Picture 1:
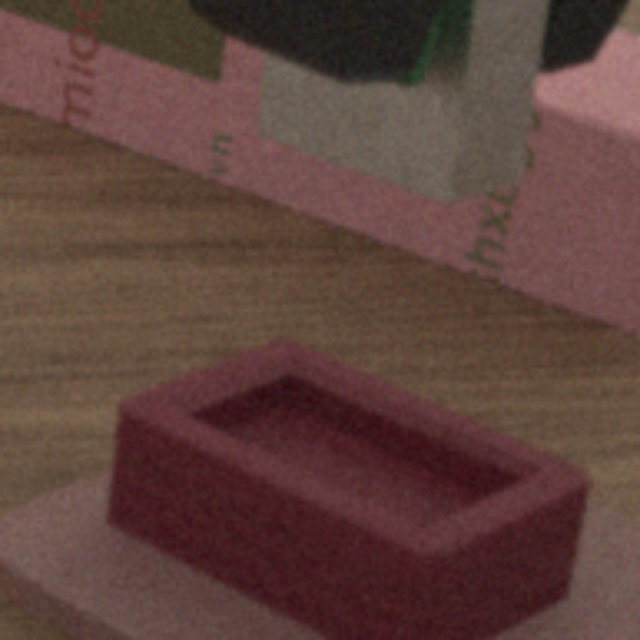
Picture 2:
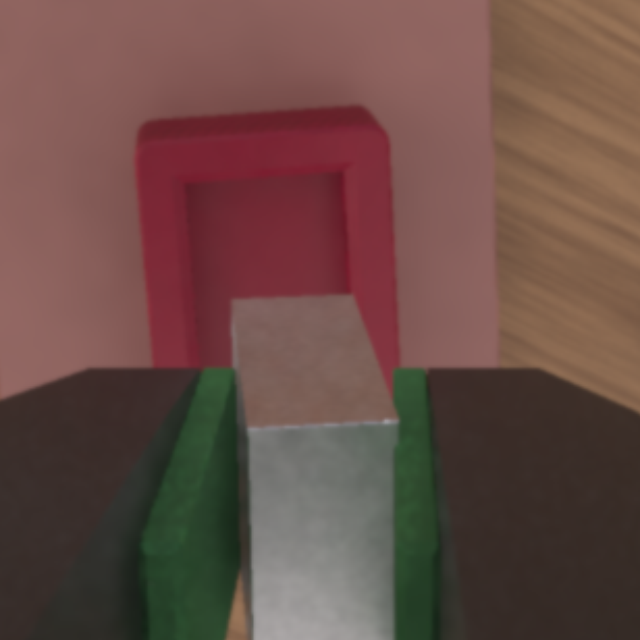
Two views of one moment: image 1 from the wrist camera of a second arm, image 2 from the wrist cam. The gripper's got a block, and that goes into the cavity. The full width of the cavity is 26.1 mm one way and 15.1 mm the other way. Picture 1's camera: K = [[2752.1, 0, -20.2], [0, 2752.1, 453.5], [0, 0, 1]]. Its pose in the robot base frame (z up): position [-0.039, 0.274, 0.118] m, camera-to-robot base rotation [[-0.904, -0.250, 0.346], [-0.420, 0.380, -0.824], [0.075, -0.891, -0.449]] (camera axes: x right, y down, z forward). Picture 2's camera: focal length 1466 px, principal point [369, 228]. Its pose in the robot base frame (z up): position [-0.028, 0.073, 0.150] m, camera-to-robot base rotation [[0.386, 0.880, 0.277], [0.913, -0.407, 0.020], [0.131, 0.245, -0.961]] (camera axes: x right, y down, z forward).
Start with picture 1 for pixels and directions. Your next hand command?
Turn the block 3° counterclockwise, as seen from its back end. Then push it straight in.
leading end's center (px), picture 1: [387, 159]
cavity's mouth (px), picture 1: [353, 436]
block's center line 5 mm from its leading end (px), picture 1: [394, 100]
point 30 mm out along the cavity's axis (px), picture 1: [403, 107]
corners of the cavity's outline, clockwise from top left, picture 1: [182, 405], [291, 362], [528, 468], [421, 519]
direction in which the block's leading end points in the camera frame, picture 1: [-0.05, 0.90, 0.42]
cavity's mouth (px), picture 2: [274, 312]
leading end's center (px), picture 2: [293, 418]
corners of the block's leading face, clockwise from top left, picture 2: [231, 299], [352, 294], [353, 530], [237, 537]
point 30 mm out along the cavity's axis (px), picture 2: [301, 430]
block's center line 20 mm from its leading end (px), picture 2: [318, 539]
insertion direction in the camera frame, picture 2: [-0.13, -0.25, 0.96]
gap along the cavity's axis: 25.2 mm
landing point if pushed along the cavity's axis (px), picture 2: [272, 321]
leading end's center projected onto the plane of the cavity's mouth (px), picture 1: [346, 432]
